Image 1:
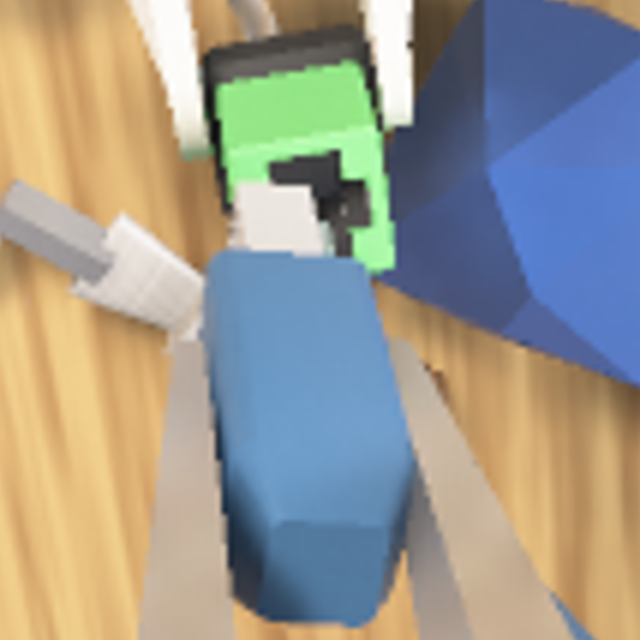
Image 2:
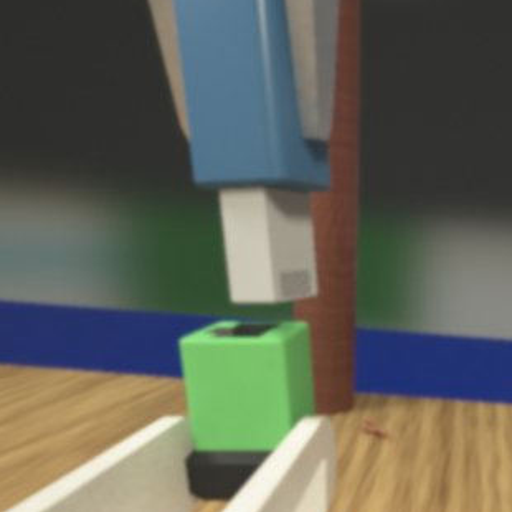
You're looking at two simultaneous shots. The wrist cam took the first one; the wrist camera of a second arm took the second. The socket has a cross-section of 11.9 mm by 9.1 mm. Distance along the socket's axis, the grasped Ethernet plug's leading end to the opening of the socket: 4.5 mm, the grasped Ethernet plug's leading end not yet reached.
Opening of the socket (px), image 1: [311, 212]
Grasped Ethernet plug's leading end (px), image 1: [264, 239]
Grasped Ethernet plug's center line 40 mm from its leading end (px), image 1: [309, 494]
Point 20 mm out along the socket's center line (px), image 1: [330, 315]
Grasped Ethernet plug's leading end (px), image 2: [277, 299]
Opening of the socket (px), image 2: [248, 329]
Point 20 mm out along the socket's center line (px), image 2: [233, 185]
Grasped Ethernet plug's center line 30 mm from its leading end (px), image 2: [256, 69]
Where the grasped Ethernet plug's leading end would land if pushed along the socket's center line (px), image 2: [279, 330]
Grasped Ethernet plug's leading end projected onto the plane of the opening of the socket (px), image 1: [261, 217]
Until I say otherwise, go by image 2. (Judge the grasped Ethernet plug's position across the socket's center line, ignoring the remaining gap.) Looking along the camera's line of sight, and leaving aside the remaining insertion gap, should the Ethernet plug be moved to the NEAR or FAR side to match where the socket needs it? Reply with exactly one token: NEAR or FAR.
FAR
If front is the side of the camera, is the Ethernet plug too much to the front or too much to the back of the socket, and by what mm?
Too much to the front, 1.8 mm.
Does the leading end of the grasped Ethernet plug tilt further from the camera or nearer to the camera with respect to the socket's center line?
Nearer
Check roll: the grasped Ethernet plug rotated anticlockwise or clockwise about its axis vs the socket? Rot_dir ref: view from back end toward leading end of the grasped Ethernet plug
Clockwise
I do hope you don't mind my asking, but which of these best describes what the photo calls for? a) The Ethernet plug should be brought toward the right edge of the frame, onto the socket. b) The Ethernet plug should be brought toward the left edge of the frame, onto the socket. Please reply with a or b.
b
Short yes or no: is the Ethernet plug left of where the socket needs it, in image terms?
No
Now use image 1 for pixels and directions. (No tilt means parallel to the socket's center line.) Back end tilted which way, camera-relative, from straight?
Away from the camera.
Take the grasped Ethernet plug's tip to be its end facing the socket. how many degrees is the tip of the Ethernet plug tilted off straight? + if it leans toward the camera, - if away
+2°
